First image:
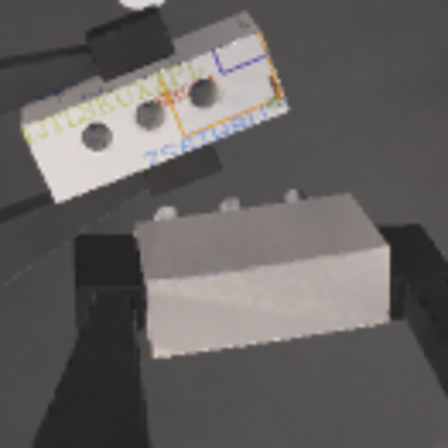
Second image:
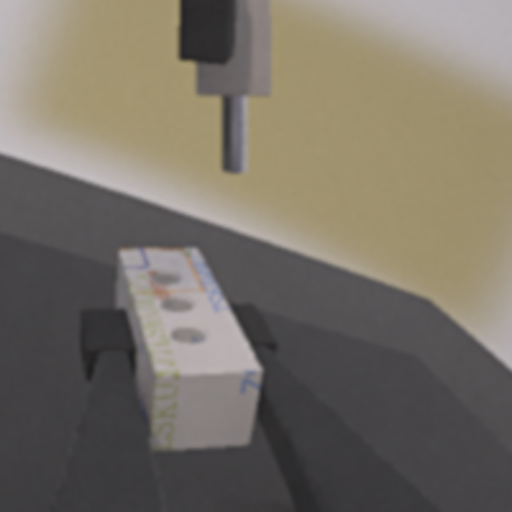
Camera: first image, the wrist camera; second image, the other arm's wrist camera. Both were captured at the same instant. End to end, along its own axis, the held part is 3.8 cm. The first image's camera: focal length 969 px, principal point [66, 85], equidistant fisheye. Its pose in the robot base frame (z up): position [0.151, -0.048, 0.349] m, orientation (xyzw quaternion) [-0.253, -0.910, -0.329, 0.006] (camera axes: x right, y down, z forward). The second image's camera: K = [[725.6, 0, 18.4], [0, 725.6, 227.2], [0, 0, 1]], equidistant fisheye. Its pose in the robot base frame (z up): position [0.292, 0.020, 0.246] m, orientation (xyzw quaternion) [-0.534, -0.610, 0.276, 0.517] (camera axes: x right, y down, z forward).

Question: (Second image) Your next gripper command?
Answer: Tilt the held part's tail end 4 deg right, pivoting on its leading end. Twist it 16 deg counterclockwise, as seen from its tail end. Move the held part 9.2 mm left and 11.7 mm toward the camera. Then guide it straight in.
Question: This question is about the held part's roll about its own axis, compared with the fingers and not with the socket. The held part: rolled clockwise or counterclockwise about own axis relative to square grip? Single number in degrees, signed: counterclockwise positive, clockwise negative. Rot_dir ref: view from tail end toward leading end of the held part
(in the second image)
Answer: 7
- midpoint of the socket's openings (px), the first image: [150, 116]
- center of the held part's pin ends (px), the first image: [231, 209]
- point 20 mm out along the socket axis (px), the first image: [159, 154]
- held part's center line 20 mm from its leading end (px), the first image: [251, 255]
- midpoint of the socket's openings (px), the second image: [176, 302]
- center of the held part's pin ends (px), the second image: [234, 153]
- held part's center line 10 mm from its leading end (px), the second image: [233, 103]
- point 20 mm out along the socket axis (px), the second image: [183, 208]
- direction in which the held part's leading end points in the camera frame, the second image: [0.09, 0.93, 0.34]
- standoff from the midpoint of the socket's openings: 28.4 mm
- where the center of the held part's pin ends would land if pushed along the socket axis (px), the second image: [222, 281]
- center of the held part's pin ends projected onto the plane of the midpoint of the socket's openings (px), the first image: [210, 150]
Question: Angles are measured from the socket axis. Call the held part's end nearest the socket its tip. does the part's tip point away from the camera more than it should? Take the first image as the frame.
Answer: yes
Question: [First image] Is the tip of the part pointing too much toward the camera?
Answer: No
